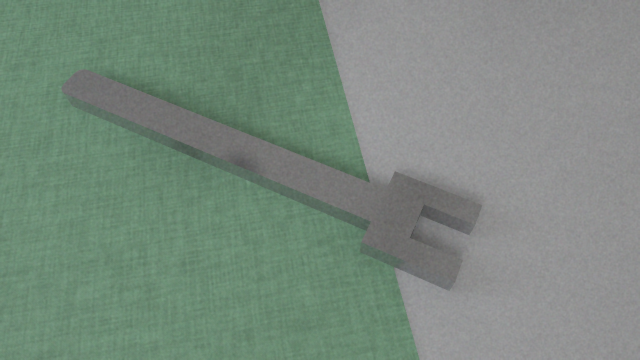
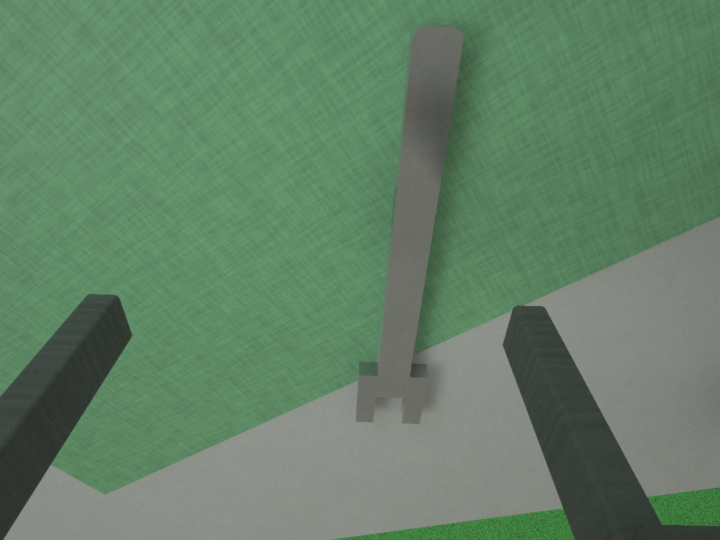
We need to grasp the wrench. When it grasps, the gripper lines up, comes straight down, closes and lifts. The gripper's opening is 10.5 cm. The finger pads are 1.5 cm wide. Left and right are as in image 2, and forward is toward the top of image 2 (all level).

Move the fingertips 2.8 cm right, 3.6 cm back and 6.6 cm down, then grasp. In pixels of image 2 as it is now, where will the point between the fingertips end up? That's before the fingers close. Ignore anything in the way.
(397, 286)

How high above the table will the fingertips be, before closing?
0.3 cm

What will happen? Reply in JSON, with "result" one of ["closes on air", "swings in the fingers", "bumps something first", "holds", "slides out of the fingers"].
{"result": "holds"}
